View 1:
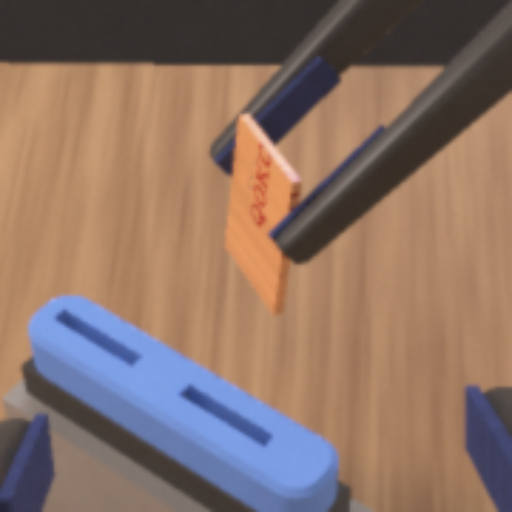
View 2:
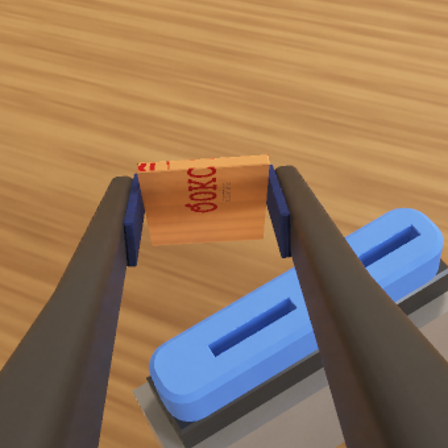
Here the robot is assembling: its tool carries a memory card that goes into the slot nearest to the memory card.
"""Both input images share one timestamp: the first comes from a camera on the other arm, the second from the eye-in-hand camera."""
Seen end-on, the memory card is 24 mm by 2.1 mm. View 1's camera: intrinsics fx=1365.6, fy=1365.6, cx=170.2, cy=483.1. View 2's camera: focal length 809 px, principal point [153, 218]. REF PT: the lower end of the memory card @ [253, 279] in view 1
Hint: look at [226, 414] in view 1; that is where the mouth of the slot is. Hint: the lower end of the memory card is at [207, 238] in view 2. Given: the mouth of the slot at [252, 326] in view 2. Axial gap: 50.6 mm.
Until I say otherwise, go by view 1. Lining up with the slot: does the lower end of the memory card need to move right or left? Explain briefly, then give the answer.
Bottom at [253, 279], slot at [226, 414]
Gap along the axis ≈ 50.6 mm
Pushed straight in, it lands at [253, 426]
Its miss has a component of 27.3 px right
Scale that way ≈ 4.19 px/mm
Offset = 27.3 / 4.19 = 6.5 mm
Answer: left
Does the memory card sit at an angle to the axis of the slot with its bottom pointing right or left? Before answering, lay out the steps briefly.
Bottom at [253, 279]
30 mm back along its center line: [268, 155]
If it were straight, that would be at [252, 170]
The difference has a component of 16.7 px right
At about 5.26 px/mm, that's 16.7 / 5.26 = 3.2 mm
Its rear end leans asin(3.2 / 30) = 6° that way, so its bottom points left
Answer: left
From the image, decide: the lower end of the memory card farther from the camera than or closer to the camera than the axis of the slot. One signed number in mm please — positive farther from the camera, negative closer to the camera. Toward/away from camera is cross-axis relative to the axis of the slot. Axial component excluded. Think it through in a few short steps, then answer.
View 1: bottom at [253, 279], slot at [226, 414]
View 2: bottom at [207, 238], slot at [252, 326]
Let g be the gap along the axis, d the offset away from view 1's camera, and s the offset to the right in view 1
s ≈ 6.5 mm
In view 1 it looks 27.8 mm out along the axis: 0.61 g + 0.79 d - 0.01 s = 27.8
In view 2 it looks 20.2 mm out along the axis: 0.47 g - 0.41 d - 0.78 s = 20.2
Solving: g = 50.5 mm, d = -3.7 mm
Answer: -3.7
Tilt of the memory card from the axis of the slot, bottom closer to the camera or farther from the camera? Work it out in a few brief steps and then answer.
If it were straight, the memory card would be seen about 43° from end-on
It's seen about 52° from end-on
Its rear end leans 52 - 43 = 9° farther from the camera, so its bottom points closer to the camera
Answer: closer
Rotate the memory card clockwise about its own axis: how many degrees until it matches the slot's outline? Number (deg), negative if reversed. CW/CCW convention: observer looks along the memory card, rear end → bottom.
-28
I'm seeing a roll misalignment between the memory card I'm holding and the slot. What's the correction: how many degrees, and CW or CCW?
28° CCW
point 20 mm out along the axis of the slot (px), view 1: [224, 361]
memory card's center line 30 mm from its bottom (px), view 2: [203, 168]
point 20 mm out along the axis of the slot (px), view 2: [245, 289]
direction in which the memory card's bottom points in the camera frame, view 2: [0.09, 0.45, 0.89]
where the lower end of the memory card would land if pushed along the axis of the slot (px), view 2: [231, 343]
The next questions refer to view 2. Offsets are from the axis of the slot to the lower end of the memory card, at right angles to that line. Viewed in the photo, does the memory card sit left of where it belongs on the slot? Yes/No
Yes
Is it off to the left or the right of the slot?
left
